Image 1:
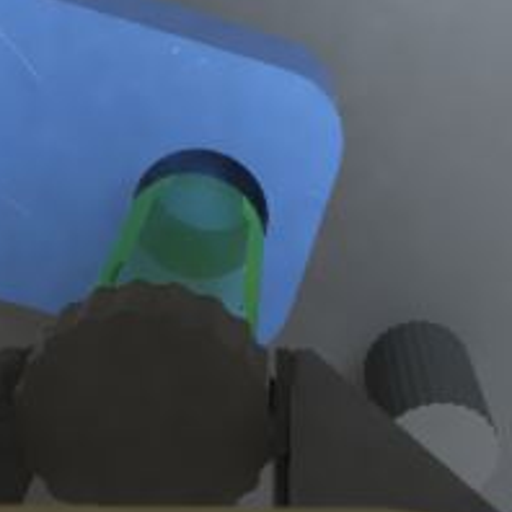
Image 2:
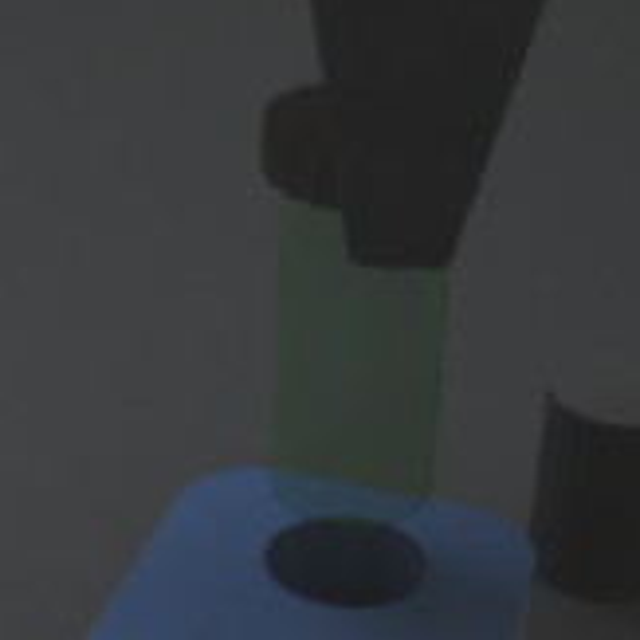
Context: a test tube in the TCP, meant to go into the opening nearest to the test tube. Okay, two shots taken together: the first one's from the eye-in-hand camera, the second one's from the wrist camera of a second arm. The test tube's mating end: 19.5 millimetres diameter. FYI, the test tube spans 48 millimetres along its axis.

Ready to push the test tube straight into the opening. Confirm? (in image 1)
Yes. It's lined up and straight, so guide it straight in.
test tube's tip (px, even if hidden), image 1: (194, 239)
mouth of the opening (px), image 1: (199, 216)
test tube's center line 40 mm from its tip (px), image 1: (155, 386)
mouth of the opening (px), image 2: (346, 560)
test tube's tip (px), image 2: (349, 489)
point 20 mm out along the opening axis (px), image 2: (357, 419)
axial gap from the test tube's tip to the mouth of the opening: 10.1 mm
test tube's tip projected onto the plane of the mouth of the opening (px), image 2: (344, 559)
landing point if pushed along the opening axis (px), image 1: (200, 214)
